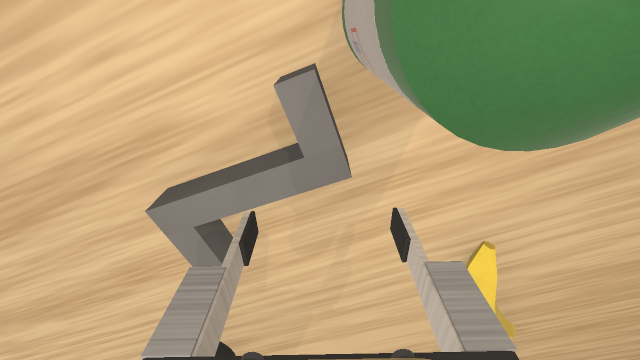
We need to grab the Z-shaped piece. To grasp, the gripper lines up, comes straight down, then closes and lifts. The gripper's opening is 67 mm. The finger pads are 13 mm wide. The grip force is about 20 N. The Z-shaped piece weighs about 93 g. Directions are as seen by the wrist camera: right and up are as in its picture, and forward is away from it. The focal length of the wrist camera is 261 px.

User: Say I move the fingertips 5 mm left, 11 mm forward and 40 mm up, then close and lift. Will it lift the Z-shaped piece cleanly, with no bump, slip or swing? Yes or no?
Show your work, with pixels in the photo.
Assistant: Open fingertips: (253, 145) and (376, 141)
Their height above the table: 18 mm
Way in: clear.
The fingers overlap it by 9 mm from their tips.
Width at the pads: 25 mm
Once gripped, the pads press on it about 15° from head-on.
Weight: about 93 g
Center of mass: (249, 183), 51 mm horizontally from the middle of where it's gripped
The pads can hold that.
Answer: Yes
